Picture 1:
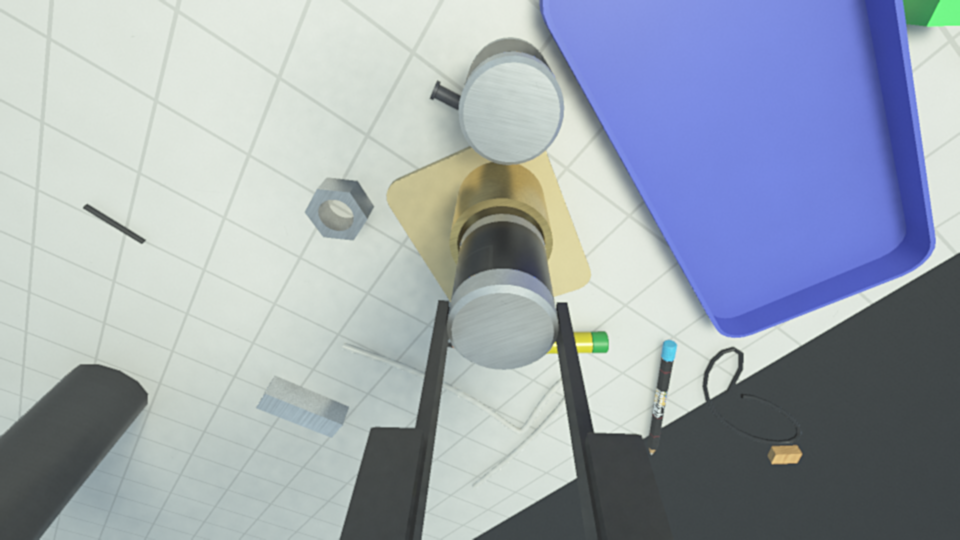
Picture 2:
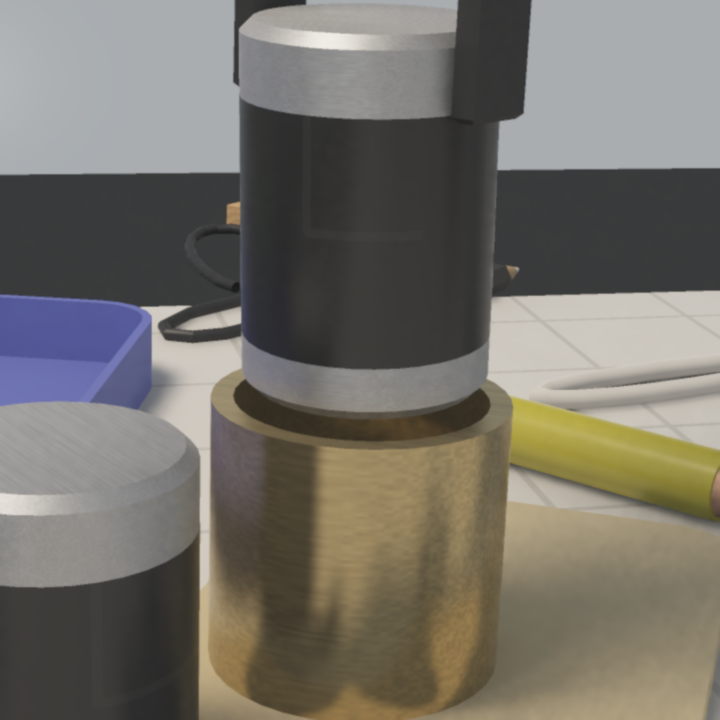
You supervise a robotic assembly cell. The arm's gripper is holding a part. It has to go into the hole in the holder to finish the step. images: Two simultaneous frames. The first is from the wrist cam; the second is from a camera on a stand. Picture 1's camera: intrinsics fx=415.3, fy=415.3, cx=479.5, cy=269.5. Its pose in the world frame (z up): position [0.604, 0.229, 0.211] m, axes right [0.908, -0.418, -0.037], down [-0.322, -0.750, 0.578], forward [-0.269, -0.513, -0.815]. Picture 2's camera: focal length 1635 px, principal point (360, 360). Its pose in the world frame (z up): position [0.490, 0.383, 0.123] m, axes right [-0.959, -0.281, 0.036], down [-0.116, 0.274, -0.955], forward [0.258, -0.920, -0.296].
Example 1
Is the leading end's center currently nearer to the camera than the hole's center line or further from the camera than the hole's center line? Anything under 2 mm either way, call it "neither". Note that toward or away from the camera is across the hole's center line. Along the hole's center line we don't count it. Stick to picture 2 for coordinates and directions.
neither
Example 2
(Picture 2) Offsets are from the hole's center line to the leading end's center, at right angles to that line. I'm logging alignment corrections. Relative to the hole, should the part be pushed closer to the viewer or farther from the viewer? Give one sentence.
It should be pushed closer to the viewer.
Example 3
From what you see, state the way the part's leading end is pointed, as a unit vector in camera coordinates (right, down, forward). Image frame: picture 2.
[-0.02, 0.94, 0.33]
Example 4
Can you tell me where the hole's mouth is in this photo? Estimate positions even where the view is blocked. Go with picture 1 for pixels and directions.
(500, 245)
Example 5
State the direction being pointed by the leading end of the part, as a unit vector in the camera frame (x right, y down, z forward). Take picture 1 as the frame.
[0.04, -0.55, 0.84]
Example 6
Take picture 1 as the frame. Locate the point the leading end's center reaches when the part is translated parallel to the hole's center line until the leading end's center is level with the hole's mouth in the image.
(502, 247)
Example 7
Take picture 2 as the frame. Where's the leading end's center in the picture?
(364, 379)
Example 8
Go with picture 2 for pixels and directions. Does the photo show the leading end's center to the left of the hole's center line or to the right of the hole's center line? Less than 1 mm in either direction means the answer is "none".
none
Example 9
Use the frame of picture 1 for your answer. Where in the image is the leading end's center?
(502, 250)
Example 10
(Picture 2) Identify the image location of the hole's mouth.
(362, 397)
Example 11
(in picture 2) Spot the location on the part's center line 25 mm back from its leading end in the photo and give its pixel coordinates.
(367, 238)
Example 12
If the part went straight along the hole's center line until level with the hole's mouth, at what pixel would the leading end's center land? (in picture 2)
(364, 394)
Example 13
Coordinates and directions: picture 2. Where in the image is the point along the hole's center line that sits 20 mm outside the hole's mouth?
(366, 284)
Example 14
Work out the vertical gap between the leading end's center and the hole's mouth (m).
0.0028 m
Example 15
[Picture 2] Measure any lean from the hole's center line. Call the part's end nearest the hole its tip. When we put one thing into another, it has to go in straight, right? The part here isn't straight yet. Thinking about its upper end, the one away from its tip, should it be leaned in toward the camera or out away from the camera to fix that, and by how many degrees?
Out away from the camera, 2 degrees.
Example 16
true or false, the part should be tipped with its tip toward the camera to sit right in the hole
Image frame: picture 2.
true
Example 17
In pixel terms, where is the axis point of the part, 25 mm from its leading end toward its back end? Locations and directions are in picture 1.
(502, 279)
